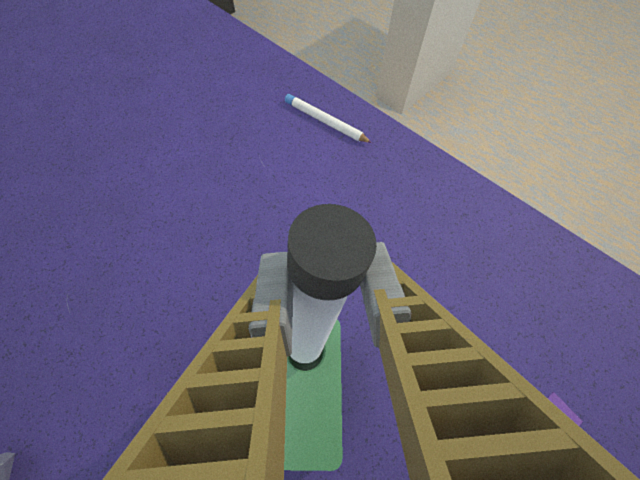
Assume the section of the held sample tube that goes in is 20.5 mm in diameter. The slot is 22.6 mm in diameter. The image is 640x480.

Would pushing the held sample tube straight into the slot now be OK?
No. Swing the held sample tube's rear end 5 degrees left and 4 degrees toward the bottom of the picture, pivoting on its tip. Shift the held sample tube 1.5 mm toward the bottom of the picture. Then guide it straight in.
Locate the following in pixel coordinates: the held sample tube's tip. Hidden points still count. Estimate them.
(304, 344)
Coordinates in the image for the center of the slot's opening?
(305, 350)
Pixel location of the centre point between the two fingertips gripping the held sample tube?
(324, 263)
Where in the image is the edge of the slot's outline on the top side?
(305, 331)
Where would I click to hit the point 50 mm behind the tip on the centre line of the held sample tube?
(312, 317)
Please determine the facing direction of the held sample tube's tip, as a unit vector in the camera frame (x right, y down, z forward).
[-0.10, 0.52, 0.85]
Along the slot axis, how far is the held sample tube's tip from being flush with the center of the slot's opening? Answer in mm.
Can't tell exactly from nearly end-on: probably 0 to 18 mm. A look from the side would help.
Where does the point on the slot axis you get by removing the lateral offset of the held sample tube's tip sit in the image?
(304, 347)
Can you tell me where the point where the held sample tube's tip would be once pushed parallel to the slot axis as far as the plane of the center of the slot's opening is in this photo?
(305, 348)
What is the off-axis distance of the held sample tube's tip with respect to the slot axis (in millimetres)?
1.5 mm
